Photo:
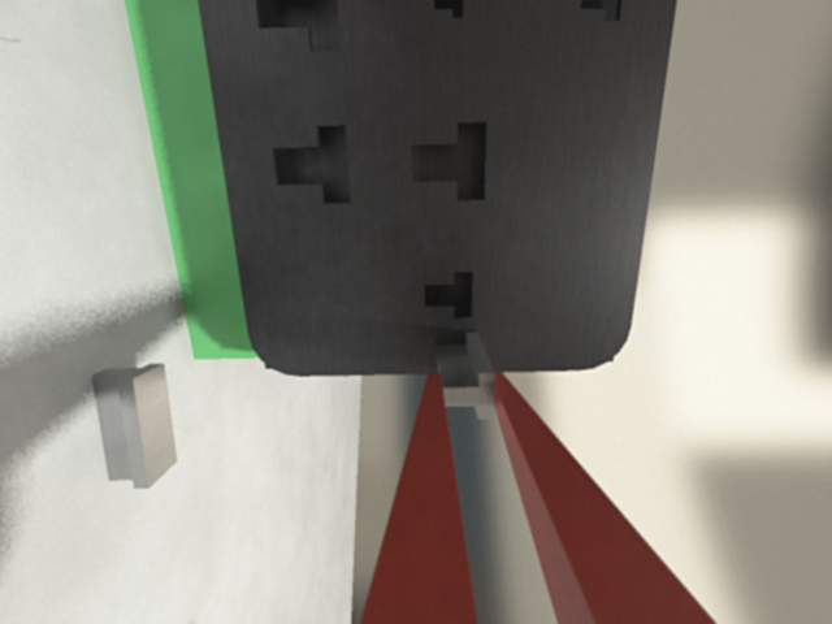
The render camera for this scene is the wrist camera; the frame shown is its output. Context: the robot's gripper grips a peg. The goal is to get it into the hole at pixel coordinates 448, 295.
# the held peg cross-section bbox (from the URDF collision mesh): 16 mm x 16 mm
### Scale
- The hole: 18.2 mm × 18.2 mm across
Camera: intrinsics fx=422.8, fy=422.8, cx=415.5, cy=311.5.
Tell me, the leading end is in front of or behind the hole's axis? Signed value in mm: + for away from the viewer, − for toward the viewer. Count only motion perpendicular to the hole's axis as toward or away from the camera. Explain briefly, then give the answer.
Leading end at [457, 352], hole at [448, 295]
Gap along the axis ≈ 1.1 mm
Pushed straight in, it lands at [457, 351]
Its miss has a component of 56.0 px away from the viewer
Scale that way ≈ 2.44 px/mm
Offset = 56.0 / 2.44 = 23.0 mm
Answer: +23.0

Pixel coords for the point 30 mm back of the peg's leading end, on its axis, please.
[466, 388]

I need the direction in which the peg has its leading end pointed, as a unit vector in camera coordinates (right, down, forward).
[0.00, -0.30, 0.95]

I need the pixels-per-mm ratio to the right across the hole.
2.7
